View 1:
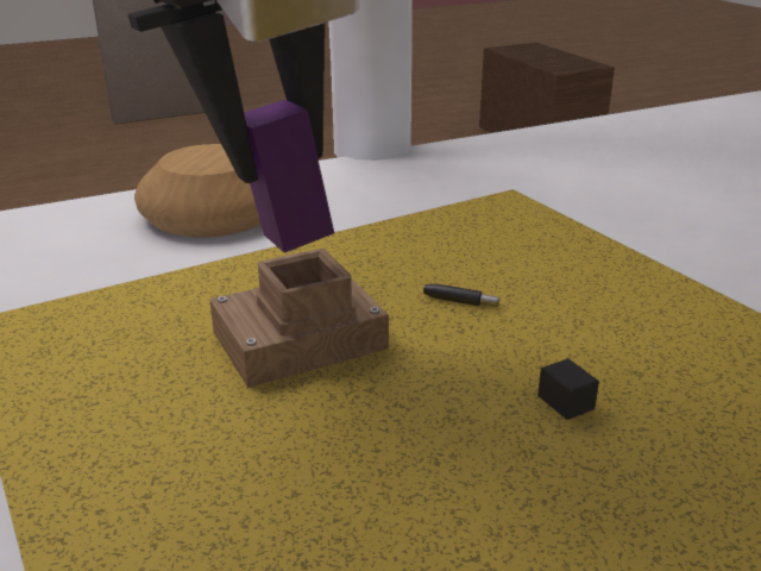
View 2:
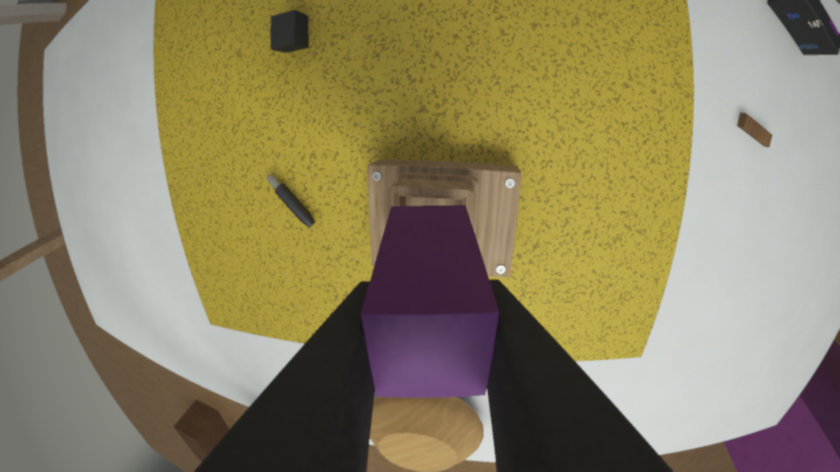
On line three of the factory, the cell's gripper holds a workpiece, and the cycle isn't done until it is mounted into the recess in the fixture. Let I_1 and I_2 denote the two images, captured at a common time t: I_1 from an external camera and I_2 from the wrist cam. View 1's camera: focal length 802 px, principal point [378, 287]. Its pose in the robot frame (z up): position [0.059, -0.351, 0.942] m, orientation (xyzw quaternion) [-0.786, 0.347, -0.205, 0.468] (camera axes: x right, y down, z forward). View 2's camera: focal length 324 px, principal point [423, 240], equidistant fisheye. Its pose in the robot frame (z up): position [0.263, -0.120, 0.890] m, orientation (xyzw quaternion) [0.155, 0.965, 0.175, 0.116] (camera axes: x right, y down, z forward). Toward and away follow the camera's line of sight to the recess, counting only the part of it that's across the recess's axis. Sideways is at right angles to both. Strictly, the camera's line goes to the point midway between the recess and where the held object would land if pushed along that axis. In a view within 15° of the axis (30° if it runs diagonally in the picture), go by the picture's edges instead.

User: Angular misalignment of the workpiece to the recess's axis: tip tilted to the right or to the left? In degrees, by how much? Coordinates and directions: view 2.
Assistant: 10° left

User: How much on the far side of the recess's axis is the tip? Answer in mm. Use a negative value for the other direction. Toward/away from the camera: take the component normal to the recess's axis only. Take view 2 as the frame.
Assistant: -5.0
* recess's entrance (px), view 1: [303, 269]
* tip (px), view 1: [298, 234]
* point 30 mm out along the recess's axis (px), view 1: [300, 214]
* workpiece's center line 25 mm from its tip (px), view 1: [287, 187]
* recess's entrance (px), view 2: [429, 229]
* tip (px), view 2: [428, 239]
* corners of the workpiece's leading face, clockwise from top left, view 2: [391, 206], [465, 204], [463, 268], [395, 269]
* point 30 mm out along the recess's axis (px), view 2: [416, 257]
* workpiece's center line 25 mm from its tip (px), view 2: [429, 274]
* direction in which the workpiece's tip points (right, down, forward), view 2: [0.01, -0.44, 0.90]
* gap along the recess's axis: 21.7 mm
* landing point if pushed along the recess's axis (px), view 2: [436, 220]
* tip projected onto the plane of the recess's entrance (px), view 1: [301, 274]
